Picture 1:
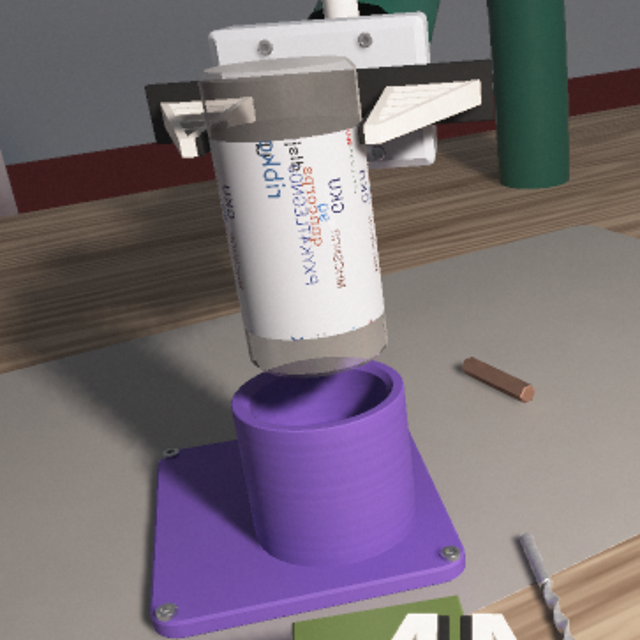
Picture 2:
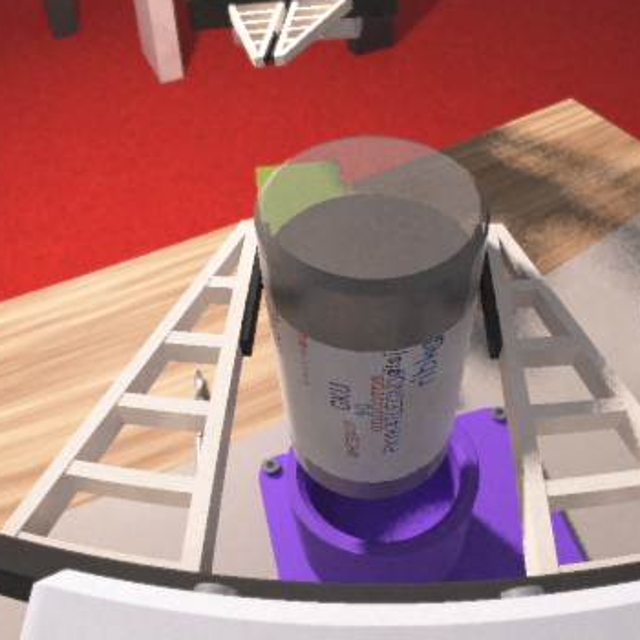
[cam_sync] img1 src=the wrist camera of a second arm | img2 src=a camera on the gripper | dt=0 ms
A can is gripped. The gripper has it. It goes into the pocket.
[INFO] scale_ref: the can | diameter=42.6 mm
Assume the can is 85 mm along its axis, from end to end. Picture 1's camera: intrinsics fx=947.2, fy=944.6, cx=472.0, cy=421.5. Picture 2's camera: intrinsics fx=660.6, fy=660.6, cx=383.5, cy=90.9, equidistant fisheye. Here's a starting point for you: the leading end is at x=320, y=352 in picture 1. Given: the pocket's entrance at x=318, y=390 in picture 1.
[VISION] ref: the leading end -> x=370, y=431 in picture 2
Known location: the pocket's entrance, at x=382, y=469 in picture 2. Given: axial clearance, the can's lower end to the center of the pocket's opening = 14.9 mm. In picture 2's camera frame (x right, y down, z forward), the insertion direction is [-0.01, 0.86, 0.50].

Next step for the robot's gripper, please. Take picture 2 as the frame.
Shift the can 3 mm to the right and 4 mm nearer to the camera. Then guide it straight in.
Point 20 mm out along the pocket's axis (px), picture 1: x=309, y=333
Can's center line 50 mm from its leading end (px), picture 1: x=295, y=191
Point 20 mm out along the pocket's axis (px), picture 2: x=382, y=435
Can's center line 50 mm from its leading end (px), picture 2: x=371, y=320
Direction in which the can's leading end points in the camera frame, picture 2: [-0.02, 0.85, 0.52]
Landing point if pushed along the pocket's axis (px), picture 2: x=370, y=456
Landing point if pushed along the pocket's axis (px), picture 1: x=326, y=395
